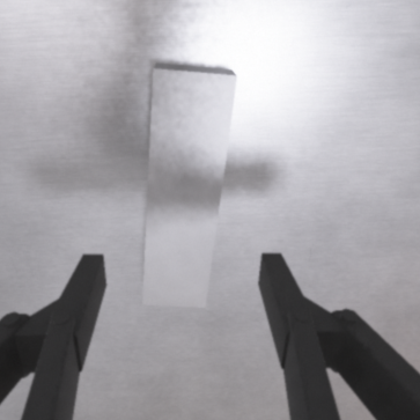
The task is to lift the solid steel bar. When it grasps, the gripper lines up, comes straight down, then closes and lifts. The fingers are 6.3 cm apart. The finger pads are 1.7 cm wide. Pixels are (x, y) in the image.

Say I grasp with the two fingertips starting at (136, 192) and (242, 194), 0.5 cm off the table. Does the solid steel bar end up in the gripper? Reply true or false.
true
